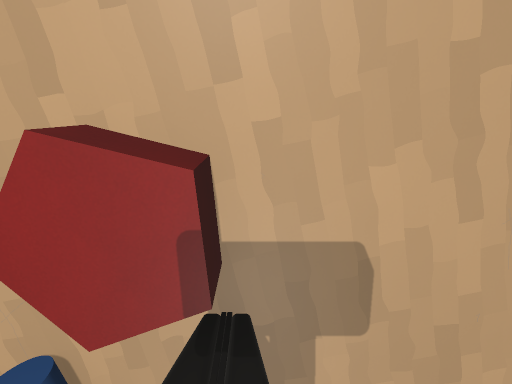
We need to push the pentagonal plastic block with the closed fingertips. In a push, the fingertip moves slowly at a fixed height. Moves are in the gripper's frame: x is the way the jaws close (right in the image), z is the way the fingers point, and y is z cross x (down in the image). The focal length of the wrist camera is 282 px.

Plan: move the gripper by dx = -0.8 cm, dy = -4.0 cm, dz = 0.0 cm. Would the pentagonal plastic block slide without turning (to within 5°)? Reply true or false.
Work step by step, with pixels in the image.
The push goes from (227, 327) to (198, 222).
In the image, it goes mostly up.
The center of mass is at (121, 232). Projected to the push's height, it's at (131, 222).
The push's line passes right of the center of mass.
Pushing up, right of the center of mass, turns it counterclockwise.
Answer: false
